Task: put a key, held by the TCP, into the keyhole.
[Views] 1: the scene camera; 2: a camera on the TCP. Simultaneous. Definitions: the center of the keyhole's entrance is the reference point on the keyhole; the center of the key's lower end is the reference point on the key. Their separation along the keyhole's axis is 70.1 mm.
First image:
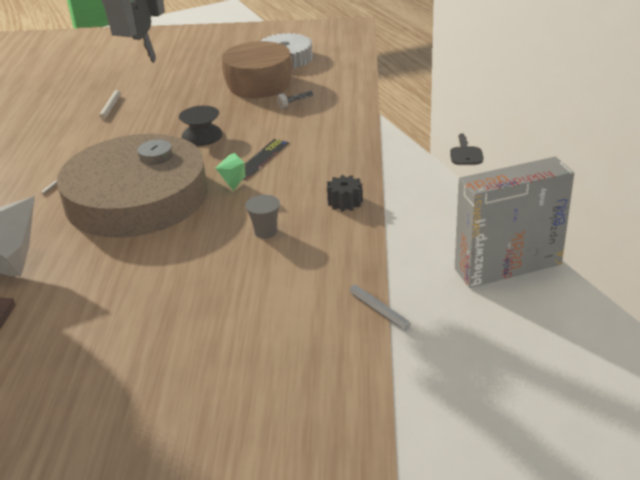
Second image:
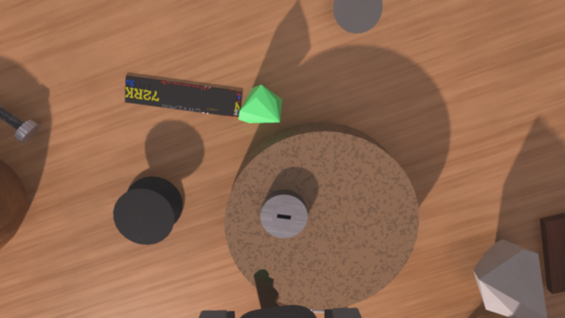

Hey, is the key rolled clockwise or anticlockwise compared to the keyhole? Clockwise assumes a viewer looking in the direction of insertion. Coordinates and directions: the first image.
Anticlockwise
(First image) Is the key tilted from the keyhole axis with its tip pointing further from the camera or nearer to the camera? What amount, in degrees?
Further, 8 deg
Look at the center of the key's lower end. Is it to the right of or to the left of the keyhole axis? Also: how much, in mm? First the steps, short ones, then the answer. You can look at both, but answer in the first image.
Tip at (153, 61), keyhole at (154, 147)
Gap along the axis ≈ 70.1 mm
Pushed straight in, it lands at (168, 143)
Its miss has a component of 14.7 px to the right
Scale that way ≈ 1.27 px/mm
Offset = 14.7 / 1.27 = 11.6 mm
Answer: Right, 11.6 mm
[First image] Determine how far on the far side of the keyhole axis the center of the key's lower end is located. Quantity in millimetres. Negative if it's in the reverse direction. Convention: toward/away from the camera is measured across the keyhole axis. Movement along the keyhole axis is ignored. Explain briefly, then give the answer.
The first image: tip at (153, 61), keyhole at (154, 147)
The second image: tip at (262, 271), keyhole at (284, 216)
Let g be the gap along the axis, d the offset away from the first image's camera, and s the offset to the right in the first image
s ≈ 11.5 mm
In the first image it looks 63.3 mm out along the axis: 0.88 g + 0.47 d = 63.3
In the second image it looks -8.9 mm across the axis (right is positive): -0.82 d - 0.57 s = -8.9
Solving: g = 70.4 mm, d = 2.9 mm
Answer: 2.9
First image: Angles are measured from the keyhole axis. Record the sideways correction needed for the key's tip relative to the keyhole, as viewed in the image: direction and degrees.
Left, 8°
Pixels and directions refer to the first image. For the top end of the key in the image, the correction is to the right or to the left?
right
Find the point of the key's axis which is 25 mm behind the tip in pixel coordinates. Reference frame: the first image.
(143, 33)
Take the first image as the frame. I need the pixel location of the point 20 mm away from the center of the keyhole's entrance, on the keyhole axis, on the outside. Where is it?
(150, 125)
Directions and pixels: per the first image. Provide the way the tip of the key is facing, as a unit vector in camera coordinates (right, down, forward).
[0.16, 0.70, 0.69]
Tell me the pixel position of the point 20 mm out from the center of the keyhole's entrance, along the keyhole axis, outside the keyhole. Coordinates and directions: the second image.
(284, 232)
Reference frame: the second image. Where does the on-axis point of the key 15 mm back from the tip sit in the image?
(268, 294)
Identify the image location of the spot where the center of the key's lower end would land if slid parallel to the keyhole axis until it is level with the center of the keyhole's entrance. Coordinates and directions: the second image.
(267, 203)
